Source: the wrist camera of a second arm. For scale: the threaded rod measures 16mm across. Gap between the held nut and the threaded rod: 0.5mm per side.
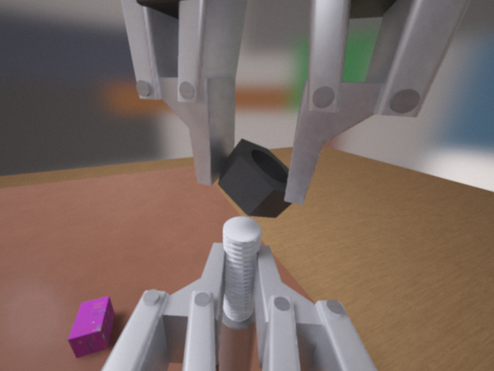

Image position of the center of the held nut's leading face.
(247, 190)
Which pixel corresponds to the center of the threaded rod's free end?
(242, 227)
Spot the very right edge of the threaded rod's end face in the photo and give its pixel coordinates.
(260, 228)
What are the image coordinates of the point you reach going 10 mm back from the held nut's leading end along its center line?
(263, 172)
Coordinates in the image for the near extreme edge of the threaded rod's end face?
(241, 240)
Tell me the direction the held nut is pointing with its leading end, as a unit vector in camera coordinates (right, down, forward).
[-0.55, 0.67, 0.50]
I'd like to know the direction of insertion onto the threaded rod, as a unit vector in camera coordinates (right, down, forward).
[-0.02, 0.89, 0.46]
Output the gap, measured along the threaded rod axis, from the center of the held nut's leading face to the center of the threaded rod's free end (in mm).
15 mm
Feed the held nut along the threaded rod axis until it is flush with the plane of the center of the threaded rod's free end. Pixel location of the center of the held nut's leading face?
(245, 221)
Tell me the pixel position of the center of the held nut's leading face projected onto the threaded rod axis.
(243, 196)
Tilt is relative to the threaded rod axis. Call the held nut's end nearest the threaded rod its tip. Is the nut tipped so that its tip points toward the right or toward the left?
Its tip points toward the left.
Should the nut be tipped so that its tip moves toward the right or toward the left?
Its tip should move toward the right.
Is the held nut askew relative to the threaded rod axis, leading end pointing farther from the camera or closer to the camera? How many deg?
Farther, 5°
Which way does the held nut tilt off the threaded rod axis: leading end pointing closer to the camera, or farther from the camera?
Farther
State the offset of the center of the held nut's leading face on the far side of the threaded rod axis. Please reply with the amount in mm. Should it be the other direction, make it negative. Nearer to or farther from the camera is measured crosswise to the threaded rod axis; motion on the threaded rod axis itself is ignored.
4
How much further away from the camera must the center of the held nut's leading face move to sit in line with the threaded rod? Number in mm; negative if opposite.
-4
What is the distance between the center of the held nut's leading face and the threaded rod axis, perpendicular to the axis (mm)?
4 mm
